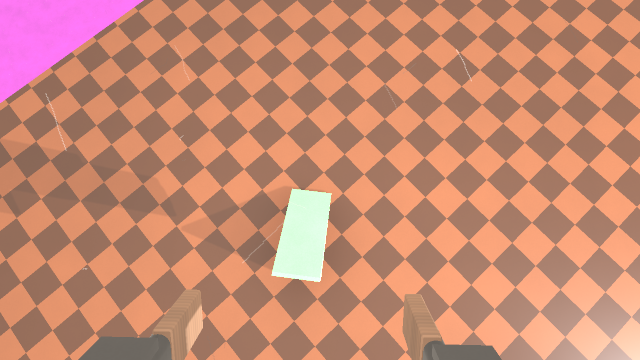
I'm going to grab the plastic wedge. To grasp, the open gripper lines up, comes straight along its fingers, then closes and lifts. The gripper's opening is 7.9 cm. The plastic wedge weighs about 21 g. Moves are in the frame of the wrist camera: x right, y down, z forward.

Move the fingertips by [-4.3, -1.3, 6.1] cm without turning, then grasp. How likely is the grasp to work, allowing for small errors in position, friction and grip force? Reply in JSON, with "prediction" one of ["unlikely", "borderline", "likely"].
{"prediction": "unlikely"}
